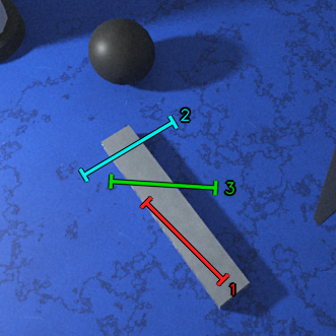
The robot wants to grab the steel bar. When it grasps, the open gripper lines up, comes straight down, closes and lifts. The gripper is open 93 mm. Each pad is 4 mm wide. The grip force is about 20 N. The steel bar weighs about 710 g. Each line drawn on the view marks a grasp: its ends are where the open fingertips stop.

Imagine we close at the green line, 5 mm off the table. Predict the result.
It swings in the fingers, since they grip too far from its center of mass.
